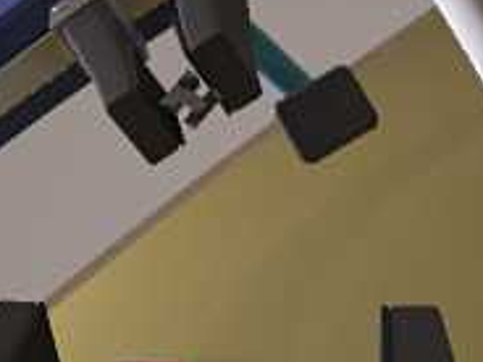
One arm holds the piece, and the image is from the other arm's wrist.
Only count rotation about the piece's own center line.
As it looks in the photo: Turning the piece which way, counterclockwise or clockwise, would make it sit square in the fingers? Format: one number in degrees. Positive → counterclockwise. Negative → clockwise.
-18
